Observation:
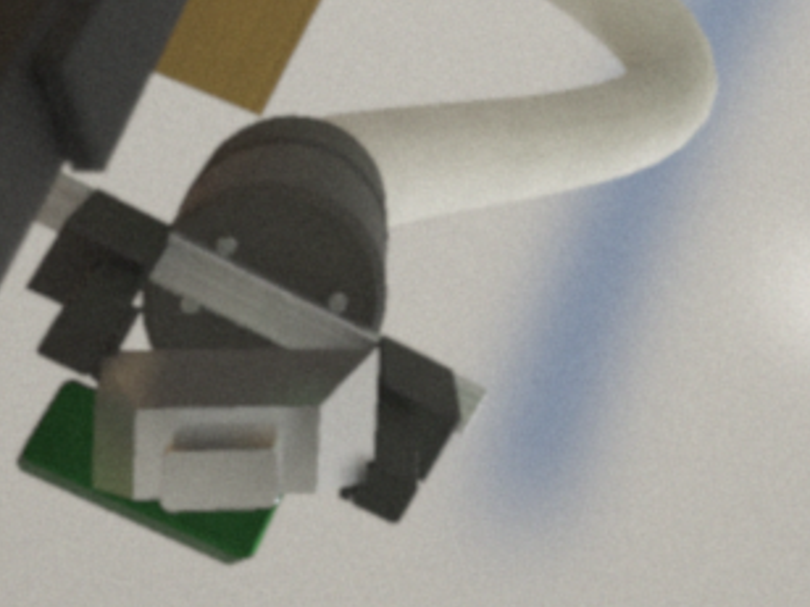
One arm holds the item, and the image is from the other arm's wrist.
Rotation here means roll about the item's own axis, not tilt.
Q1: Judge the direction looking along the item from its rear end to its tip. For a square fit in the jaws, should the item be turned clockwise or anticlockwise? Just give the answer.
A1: Anticlockwise
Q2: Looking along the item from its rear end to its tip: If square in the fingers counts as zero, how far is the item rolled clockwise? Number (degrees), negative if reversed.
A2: +28
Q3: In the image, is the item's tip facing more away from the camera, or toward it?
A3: Toward
